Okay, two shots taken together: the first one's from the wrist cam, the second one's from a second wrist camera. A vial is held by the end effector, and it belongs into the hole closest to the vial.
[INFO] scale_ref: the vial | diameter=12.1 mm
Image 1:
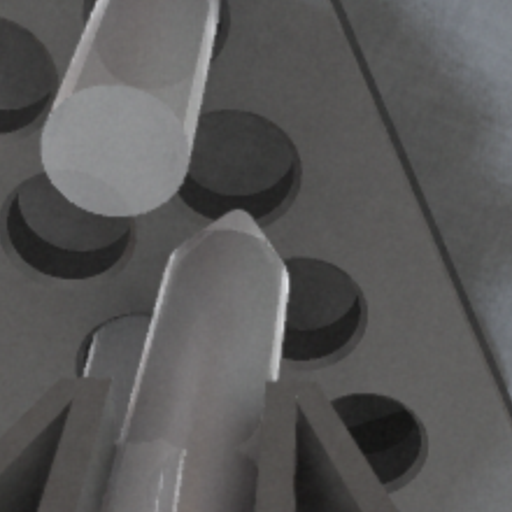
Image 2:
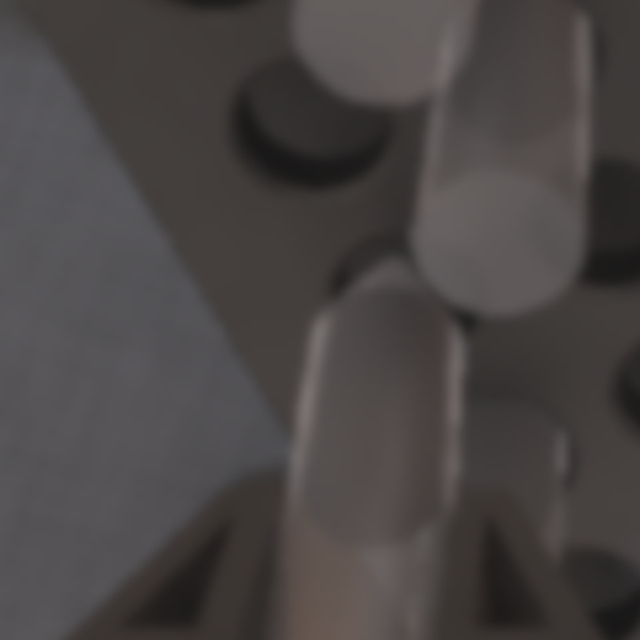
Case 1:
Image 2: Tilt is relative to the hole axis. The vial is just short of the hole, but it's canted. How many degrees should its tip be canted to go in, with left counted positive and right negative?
-2°
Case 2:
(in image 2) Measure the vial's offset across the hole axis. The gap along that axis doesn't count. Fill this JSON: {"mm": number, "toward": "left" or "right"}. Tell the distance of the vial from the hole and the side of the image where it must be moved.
{"mm": 1.6, "toward": "right"}
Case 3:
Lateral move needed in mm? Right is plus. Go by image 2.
1.6 mm
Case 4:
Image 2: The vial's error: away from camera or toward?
Toward the camera.
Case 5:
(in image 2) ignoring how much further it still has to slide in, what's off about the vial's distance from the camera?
it's too close
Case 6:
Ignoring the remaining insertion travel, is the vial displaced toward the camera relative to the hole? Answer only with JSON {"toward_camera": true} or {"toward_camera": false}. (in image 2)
{"toward_camera": true}
